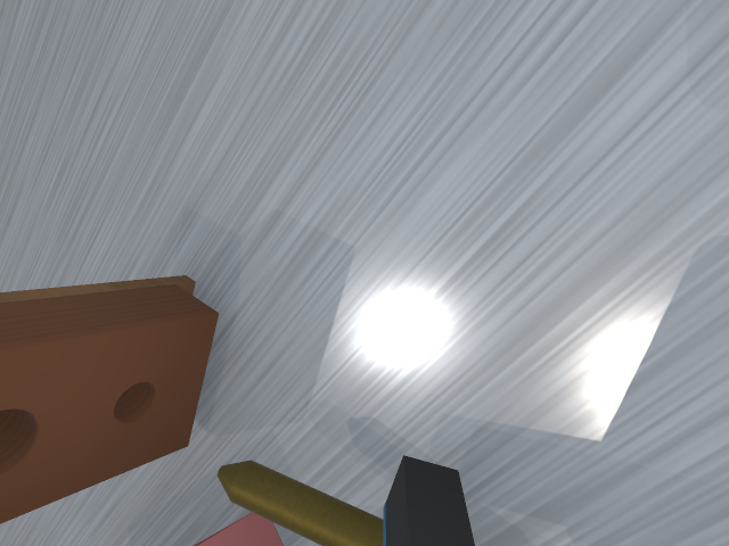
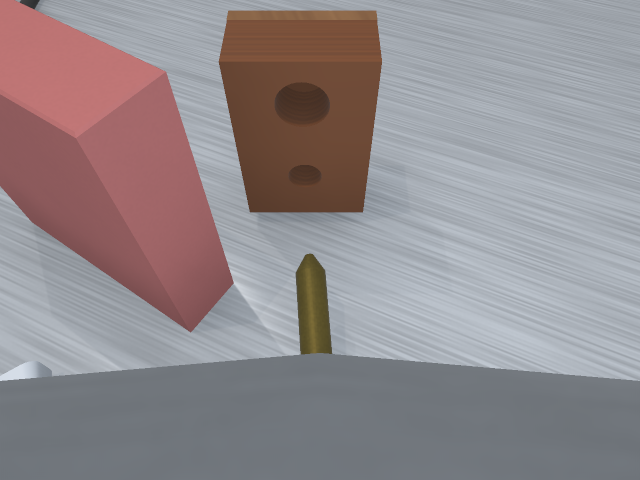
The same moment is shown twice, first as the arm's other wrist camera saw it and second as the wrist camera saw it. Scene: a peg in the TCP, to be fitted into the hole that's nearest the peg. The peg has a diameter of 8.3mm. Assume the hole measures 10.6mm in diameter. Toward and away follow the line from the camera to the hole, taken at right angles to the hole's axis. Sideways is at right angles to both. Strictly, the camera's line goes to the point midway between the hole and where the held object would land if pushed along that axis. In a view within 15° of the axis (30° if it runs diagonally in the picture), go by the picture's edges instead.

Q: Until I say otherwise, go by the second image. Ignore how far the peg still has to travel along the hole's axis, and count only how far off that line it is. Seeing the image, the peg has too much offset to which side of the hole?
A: The right
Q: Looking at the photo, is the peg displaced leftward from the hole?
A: No
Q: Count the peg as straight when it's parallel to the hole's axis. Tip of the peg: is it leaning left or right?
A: Left.
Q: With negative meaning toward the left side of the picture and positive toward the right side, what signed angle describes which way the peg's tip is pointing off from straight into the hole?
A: -5°
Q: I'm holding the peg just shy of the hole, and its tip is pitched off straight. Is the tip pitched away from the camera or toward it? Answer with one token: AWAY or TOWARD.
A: TOWARD
